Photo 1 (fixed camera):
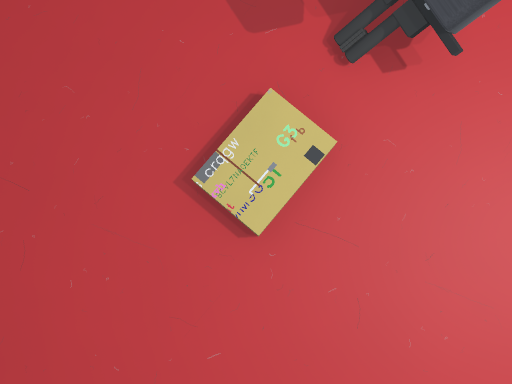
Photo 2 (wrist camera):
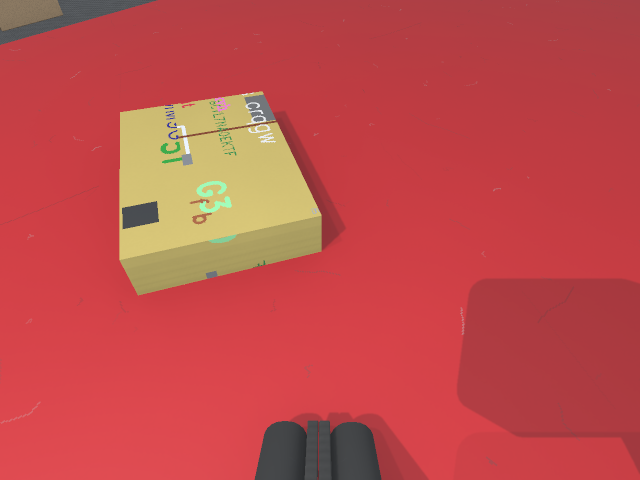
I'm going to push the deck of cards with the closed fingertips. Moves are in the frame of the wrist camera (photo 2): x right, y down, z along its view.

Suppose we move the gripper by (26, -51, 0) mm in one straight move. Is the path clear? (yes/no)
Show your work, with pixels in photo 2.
Path of the gripper's tip: (318, 437) to (432, 212)
Height above the table: 6 mm to 41 mm
Nothing is in the way.
Answer: yes
